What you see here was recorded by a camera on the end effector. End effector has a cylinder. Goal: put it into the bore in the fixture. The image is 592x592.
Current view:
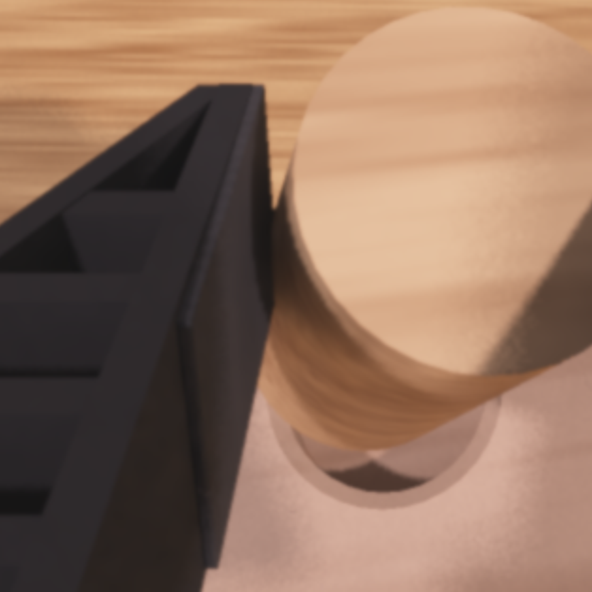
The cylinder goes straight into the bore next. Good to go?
Not yet. Swing the cylinder's back end 12° left, pivoting on its tip. Then push it straight in.
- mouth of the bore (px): (384, 383)
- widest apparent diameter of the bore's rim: 211 px
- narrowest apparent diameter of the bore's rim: 202 px
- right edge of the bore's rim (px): (486, 383)
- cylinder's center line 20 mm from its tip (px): (403, 278)
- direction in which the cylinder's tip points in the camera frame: [-0.22, 0.39, 0.89]
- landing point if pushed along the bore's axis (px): (385, 383)
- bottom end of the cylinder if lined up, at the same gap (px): (364, 323)
